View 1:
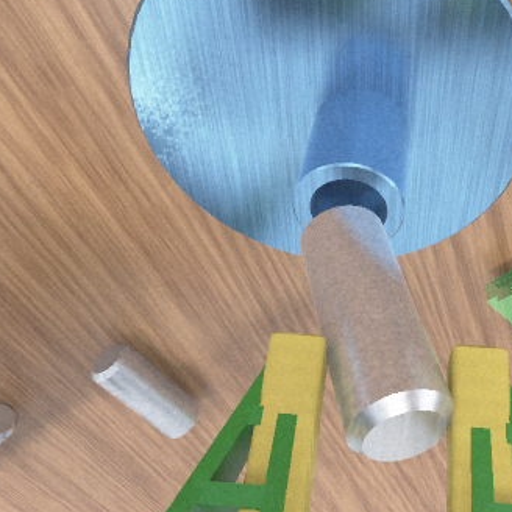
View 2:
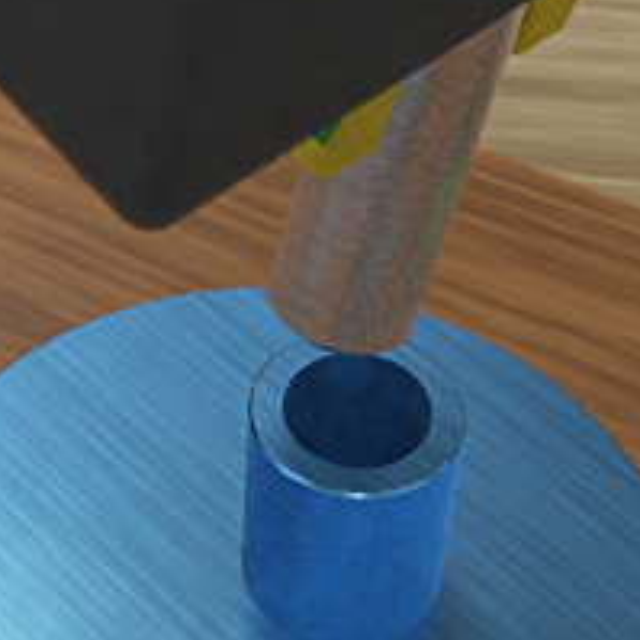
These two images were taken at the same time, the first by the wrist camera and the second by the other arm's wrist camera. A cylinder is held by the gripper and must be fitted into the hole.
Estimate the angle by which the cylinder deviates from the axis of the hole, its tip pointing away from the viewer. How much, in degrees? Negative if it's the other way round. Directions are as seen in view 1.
4

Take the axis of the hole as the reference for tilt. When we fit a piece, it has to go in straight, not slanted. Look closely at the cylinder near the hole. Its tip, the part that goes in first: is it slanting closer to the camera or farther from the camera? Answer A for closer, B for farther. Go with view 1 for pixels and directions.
B

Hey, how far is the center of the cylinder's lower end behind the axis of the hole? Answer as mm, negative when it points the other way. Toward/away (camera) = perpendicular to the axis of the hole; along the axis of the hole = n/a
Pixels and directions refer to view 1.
-3.5

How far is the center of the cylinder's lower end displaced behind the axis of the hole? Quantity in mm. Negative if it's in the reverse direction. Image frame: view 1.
-3.5

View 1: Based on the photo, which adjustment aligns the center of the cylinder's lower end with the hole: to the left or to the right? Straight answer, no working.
Right

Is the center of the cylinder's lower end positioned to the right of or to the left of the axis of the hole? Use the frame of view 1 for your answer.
Left

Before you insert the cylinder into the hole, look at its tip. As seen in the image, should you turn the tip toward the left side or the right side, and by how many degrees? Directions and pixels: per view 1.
The right side, 18 degrees

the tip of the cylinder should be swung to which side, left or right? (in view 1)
right

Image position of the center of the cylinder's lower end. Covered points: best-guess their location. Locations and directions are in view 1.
(340, 232)

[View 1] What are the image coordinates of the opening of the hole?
(348, 210)

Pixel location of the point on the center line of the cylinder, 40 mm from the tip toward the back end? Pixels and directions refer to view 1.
(403, 432)

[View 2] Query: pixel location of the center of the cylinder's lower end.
(335, 321)

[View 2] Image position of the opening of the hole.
(357, 409)

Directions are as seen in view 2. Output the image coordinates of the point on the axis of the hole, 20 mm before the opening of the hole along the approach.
(371, 273)

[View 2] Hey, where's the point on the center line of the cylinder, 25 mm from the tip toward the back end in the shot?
(406, 102)

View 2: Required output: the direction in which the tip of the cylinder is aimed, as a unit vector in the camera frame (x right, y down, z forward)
[-0.21, 0.83, 0.51]

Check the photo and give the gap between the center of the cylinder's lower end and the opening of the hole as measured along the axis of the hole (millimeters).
10.4 mm

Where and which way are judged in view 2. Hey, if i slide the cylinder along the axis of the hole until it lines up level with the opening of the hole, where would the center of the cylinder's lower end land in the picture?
(329, 390)

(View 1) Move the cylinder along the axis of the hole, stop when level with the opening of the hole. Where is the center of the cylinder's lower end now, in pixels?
(346, 195)
